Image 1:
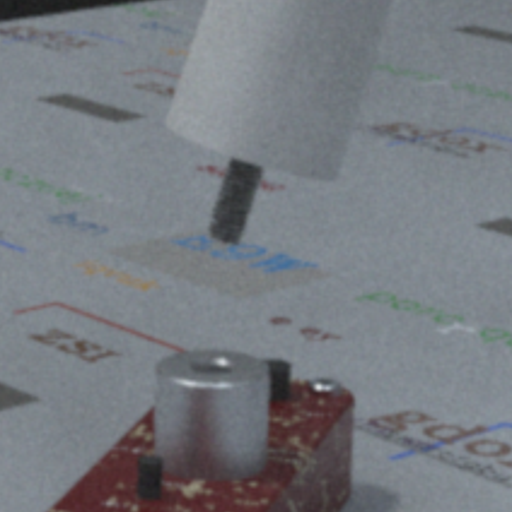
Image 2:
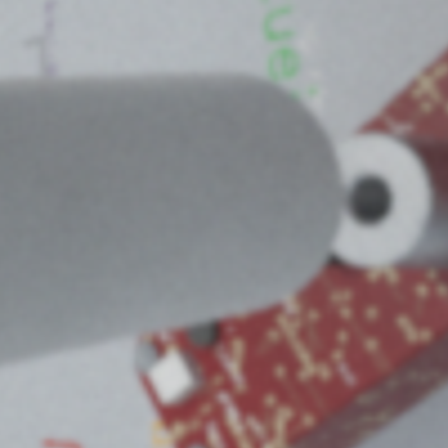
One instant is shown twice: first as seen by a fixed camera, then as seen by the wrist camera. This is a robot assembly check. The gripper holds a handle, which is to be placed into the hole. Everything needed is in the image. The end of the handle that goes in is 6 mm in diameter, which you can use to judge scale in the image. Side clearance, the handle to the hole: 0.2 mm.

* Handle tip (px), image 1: (221, 240)
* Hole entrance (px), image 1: (212, 366)
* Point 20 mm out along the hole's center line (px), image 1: (215, 244)
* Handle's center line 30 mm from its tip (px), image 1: (282, 58)
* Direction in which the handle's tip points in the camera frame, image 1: [-0.30, 0.93, 0.21]
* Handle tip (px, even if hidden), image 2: (276, 184)
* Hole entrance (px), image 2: (368, 199)
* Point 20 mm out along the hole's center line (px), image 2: (261, 195)
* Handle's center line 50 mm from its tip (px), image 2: (53, 212)
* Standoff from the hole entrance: 20 mm
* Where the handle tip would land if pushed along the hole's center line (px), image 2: (382, 189)
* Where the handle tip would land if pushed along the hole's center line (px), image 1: (218, 361)
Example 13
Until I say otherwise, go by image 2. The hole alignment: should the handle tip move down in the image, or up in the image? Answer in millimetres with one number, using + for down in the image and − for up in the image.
1
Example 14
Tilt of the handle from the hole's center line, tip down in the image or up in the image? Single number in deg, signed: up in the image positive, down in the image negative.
5
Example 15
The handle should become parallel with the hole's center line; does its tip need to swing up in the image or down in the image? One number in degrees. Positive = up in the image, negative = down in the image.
-5
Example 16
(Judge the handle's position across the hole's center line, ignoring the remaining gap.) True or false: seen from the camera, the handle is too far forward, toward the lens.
True
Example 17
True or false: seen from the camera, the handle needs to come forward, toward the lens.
False
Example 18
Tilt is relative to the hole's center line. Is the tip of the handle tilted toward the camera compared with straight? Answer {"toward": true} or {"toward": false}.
{"toward": false}
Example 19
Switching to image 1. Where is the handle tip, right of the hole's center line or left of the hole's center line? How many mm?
Right, 1 mm
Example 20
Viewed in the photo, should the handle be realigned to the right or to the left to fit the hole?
Left
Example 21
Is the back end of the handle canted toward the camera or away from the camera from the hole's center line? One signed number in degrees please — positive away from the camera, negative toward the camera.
6
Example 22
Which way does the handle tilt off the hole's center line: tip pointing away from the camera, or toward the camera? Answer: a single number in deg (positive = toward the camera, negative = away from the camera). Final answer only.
6
